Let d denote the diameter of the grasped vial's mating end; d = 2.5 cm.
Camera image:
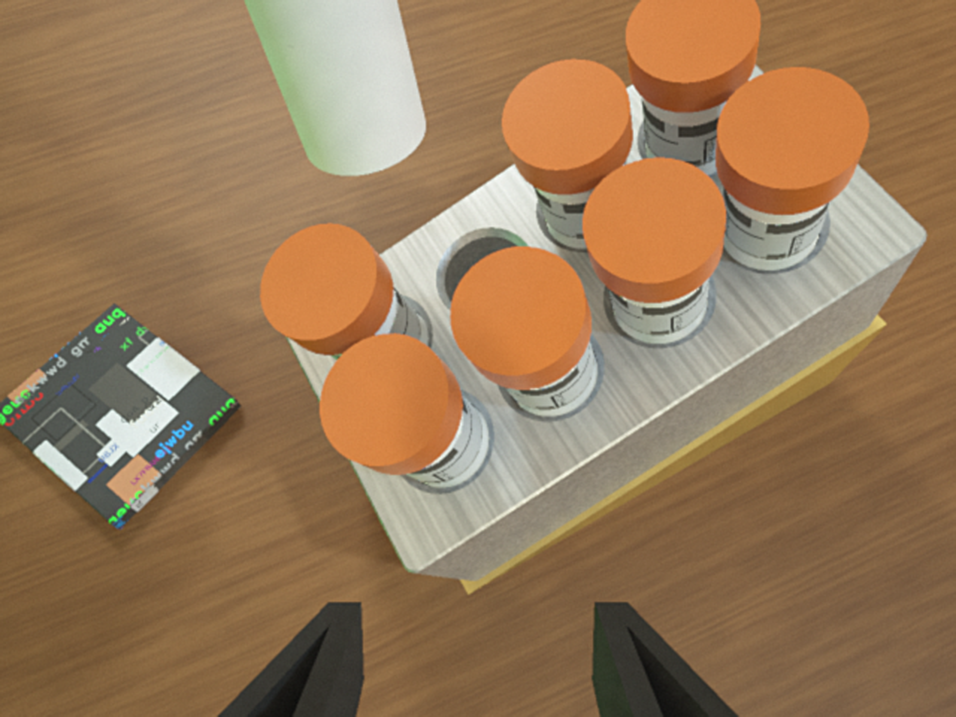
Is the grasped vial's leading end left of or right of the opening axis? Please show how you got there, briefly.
Tip at (366, 138), opening at (484, 273)
Gap along the axis ≈ 70.6 mm
Pushed straight in, it lands at (461, 278)
Its miss has a component of 23.9 px left
Scale that way ≈ 3.37 px/mm
Offset = 23.9 / 3.37 = 7.1 mm
So: Left
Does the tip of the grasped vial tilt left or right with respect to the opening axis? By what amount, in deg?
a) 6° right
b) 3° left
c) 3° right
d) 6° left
d
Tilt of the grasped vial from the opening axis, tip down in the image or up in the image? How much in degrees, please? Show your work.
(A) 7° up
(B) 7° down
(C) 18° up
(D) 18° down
Tip at (366, 138)
20 mm back along its center line: (337, 48)
If it were straight, that would be at (323, 74)
The difference has a component of 27.7 px up in the image
At about 4.57 px/mm, that's 27.7 / 4.57 = 6.1 mm
Its back end leans asin(6.1 / 20) = 18° that way, so its tip points down in the image
So: D
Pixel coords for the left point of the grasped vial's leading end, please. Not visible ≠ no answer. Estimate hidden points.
(314, 142)
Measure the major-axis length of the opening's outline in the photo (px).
89 px
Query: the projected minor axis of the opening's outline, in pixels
78 px
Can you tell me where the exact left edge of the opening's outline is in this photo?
(442, 278)
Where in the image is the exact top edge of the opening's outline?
(484, 233)
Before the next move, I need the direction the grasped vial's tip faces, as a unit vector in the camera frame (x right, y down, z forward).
[0.14, 0.59, 0.80]
